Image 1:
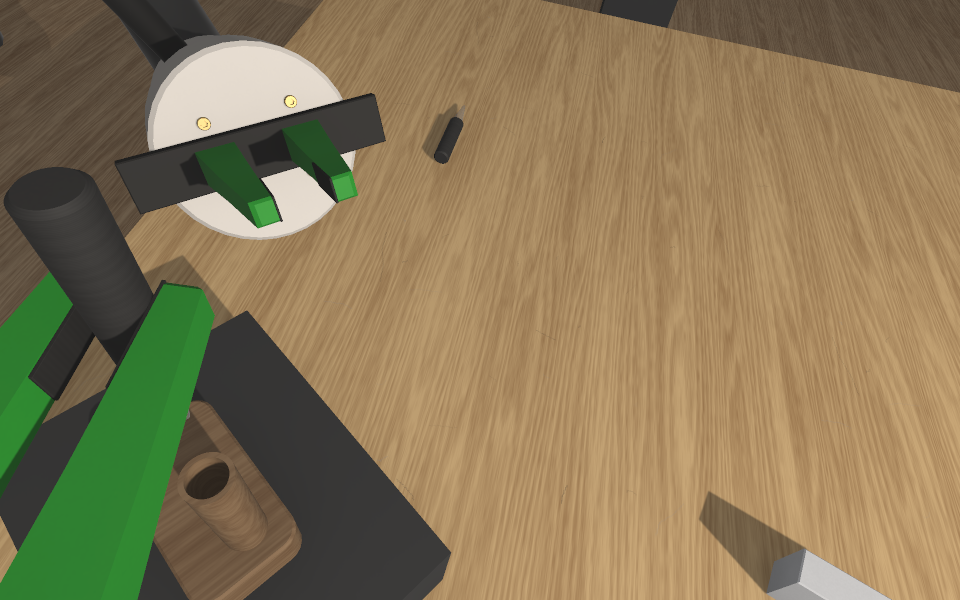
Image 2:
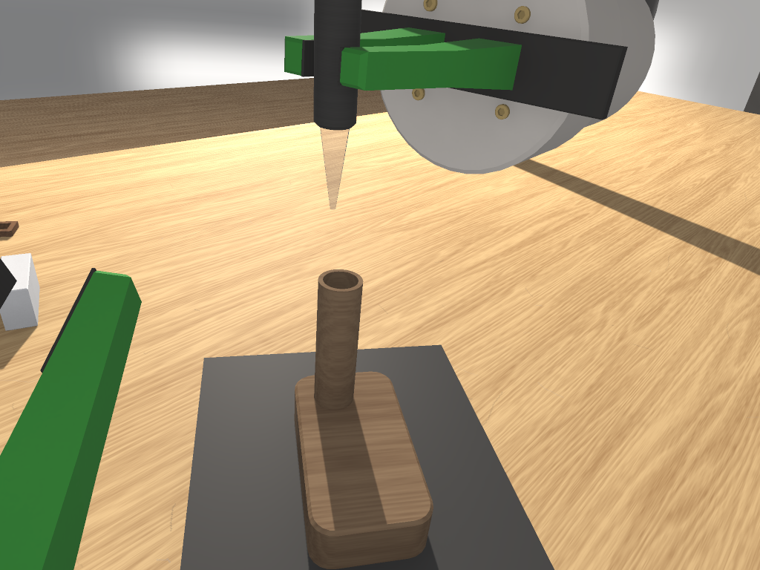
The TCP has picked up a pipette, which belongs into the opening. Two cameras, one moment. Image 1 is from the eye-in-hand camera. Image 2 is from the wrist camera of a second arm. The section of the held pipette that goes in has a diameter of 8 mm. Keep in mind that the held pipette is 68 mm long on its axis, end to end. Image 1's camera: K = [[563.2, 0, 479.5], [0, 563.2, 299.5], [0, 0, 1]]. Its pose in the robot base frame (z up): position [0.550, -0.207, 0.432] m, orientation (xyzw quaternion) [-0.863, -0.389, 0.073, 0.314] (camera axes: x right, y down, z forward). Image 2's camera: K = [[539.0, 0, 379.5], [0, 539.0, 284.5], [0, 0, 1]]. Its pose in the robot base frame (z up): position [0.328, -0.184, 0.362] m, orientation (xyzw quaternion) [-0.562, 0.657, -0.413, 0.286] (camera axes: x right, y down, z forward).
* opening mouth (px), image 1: [206, 477]
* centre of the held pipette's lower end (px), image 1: [186, 416]
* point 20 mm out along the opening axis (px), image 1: [184, 448]
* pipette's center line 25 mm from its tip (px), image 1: [151, 357]
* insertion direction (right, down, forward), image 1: [-0.12, 0.60, 0.79]
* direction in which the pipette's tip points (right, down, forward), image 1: [-0.12, 0.62, 0.77]
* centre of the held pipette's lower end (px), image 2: [332, 208]
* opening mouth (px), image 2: [340, 279]
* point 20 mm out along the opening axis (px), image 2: [344, 221]
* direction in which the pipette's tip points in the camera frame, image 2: [-0.07, 0.85, 0.52]
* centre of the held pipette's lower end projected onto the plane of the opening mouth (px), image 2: [329, 286]
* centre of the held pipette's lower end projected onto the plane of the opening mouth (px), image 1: [214, 457]

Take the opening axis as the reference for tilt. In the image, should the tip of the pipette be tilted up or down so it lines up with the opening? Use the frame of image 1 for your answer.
up

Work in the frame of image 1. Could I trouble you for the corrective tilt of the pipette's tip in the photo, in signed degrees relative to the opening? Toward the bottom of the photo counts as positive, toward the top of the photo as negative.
-1.9°

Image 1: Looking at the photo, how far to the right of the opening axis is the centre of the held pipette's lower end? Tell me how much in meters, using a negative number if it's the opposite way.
+0.0005

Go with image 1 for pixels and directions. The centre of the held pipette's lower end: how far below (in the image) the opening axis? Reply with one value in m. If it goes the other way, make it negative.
-0.0055

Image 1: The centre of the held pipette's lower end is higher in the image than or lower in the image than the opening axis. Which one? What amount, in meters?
0.0055 m higher
